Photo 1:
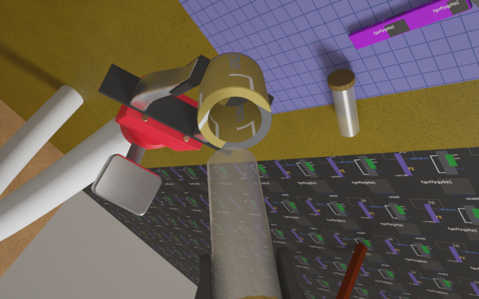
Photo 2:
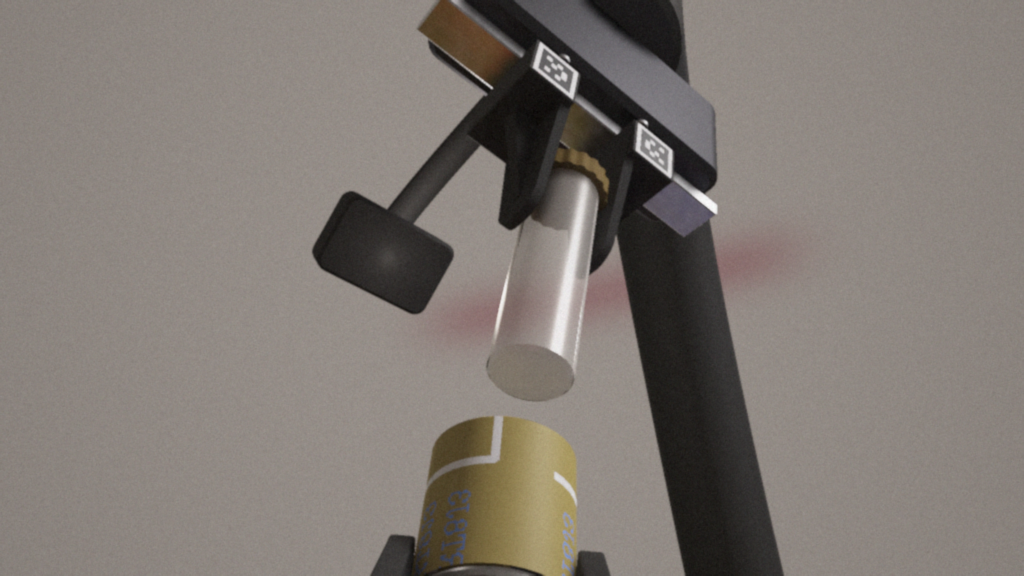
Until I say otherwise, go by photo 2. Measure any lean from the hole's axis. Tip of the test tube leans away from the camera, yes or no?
Yes
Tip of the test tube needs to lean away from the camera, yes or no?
No
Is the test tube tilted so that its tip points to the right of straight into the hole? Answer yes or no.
no
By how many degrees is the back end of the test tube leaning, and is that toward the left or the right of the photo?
6°, toward the right.
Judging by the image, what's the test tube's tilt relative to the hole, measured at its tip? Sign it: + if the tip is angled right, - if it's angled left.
-6°
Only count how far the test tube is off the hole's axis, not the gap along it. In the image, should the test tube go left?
Yes
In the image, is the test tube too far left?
No
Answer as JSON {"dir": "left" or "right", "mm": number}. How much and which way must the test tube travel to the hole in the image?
{"dir": "left", "mm": 4}
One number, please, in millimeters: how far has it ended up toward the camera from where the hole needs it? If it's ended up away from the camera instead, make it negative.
+10 mm
